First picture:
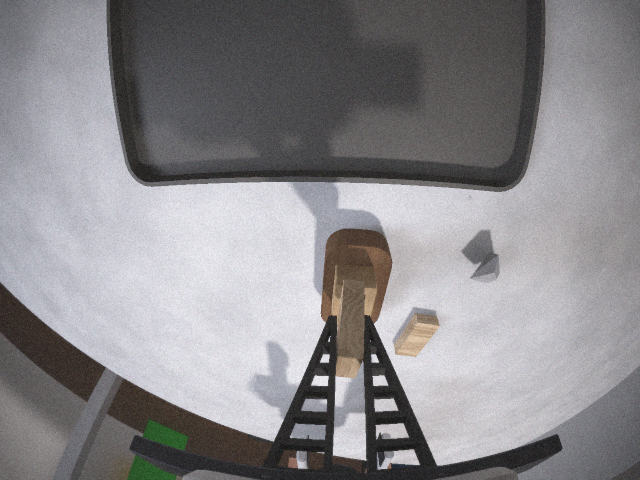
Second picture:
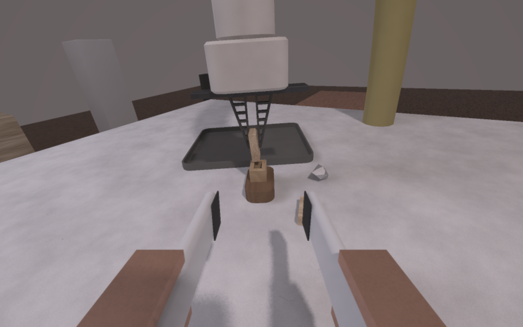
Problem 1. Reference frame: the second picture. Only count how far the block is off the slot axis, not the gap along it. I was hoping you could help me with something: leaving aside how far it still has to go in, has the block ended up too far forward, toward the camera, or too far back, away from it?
back
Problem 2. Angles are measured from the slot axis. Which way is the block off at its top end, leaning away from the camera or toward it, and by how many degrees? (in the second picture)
Toward the camera, 6.0°
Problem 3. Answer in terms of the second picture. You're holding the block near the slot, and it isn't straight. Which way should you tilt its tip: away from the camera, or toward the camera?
toward
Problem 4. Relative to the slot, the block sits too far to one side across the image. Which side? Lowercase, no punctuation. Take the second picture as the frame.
left
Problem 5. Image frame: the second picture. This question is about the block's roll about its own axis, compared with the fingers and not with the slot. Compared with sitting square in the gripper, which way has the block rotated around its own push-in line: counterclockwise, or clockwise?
It has rotated clockwise, by 6.1 degrees.
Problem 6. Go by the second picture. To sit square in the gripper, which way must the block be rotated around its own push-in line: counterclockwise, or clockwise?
It must be rotated counterclockwise, by 6.1 degrees.
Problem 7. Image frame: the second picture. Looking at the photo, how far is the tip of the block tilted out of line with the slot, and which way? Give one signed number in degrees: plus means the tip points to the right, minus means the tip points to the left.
3.1°
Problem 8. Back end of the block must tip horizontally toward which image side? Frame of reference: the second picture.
Right
